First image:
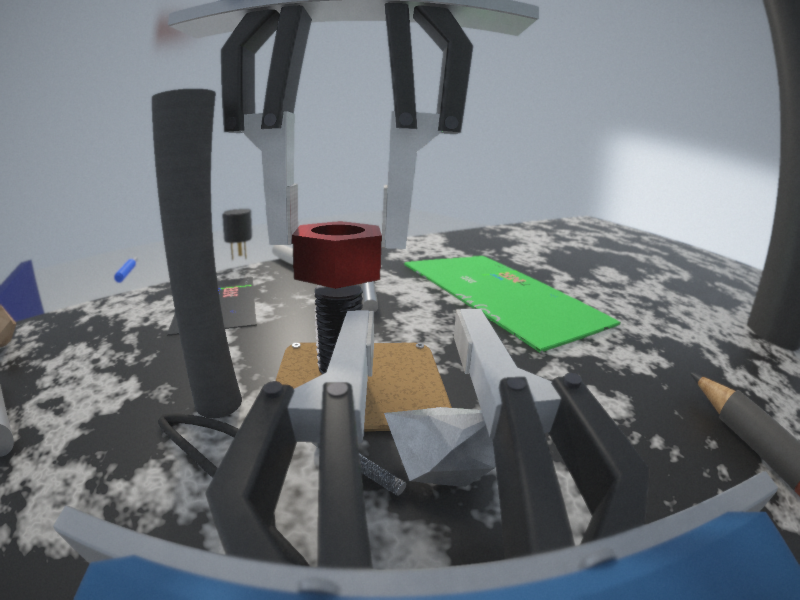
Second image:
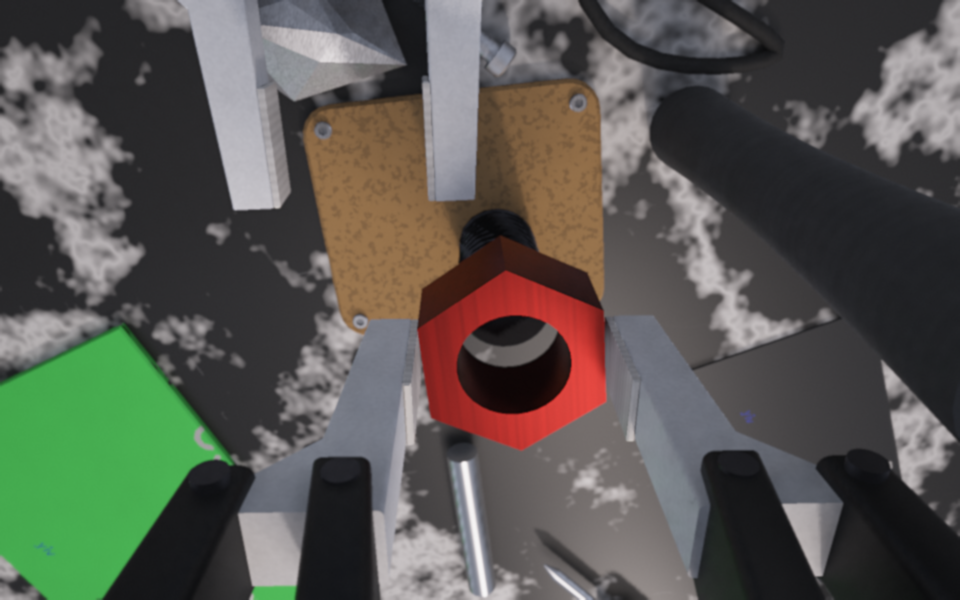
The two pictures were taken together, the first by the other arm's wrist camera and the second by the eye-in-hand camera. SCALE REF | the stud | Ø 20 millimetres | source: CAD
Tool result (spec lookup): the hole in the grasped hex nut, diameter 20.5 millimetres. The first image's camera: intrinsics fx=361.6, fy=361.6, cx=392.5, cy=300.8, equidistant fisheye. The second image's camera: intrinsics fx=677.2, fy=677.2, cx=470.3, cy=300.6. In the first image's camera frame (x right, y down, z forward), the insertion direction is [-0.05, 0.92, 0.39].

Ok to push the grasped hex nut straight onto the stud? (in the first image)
Yes. It's lined up and straight, so slide it straight on.

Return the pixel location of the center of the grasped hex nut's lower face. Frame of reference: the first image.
(338, 272)

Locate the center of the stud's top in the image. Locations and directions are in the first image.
(338, 288)

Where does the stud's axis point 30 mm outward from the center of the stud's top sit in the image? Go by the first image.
(338, 213)

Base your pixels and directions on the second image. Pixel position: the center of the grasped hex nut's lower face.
(507, 322)

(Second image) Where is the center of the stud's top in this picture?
(505, 307)

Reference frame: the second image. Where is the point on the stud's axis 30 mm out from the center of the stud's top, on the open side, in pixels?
(516, 386)

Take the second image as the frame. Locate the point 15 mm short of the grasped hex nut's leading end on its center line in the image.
(513, 360)

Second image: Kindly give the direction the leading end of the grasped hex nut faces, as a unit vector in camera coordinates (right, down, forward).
[-0.02, -0.43, 0.90]

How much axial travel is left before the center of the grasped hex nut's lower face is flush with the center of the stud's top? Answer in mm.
6.8 mm

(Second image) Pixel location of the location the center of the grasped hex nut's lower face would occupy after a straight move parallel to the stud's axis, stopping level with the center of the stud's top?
(505, 307)

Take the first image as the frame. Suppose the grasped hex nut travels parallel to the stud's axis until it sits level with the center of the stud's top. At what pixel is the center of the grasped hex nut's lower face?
(338, 288)
